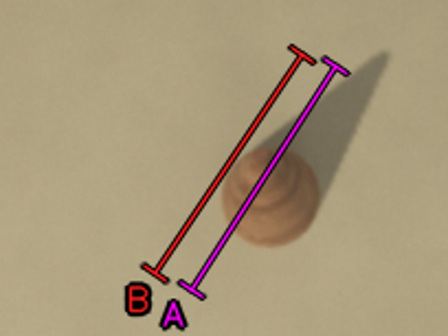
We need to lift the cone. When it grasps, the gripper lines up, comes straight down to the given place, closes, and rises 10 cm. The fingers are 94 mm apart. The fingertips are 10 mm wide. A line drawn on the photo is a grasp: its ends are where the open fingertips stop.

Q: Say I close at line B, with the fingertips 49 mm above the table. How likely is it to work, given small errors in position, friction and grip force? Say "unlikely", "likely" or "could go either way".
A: unlikely
